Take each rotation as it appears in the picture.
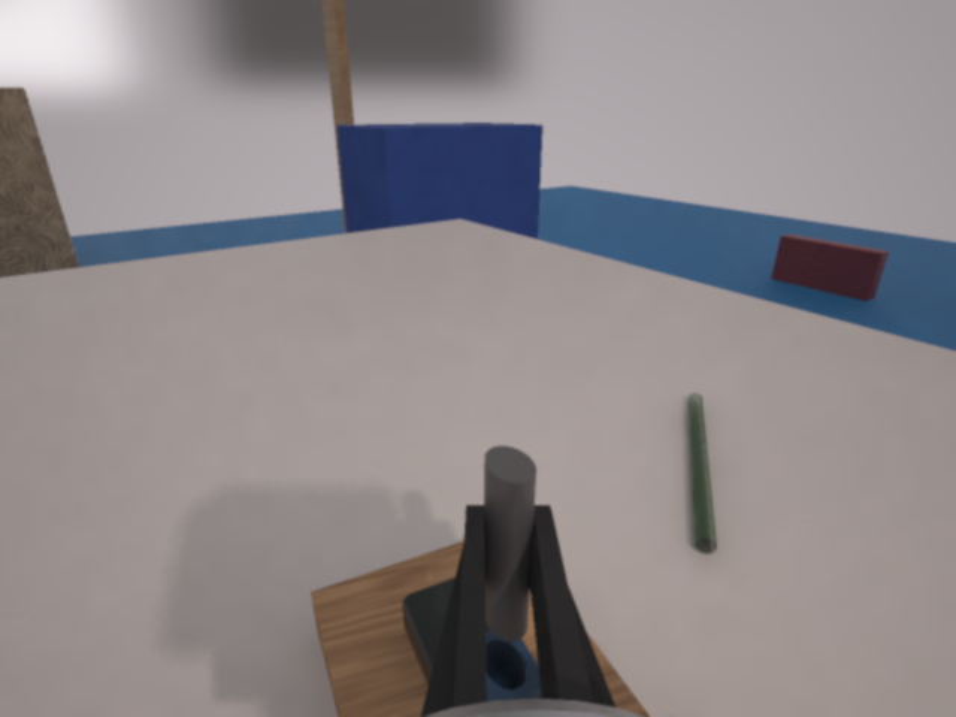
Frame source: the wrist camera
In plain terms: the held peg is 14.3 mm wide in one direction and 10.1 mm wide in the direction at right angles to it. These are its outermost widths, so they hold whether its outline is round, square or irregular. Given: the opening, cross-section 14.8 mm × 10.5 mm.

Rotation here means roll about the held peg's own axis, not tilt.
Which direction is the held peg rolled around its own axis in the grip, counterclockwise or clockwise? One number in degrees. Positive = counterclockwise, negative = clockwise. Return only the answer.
25
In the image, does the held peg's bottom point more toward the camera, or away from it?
Away
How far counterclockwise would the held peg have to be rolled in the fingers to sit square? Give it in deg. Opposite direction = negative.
-25
